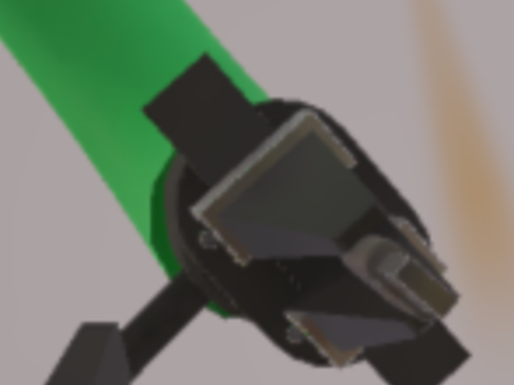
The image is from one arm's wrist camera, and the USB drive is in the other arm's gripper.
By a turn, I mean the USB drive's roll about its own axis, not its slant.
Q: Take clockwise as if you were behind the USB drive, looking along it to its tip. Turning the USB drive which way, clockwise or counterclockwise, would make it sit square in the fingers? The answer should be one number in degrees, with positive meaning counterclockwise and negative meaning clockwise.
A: 8
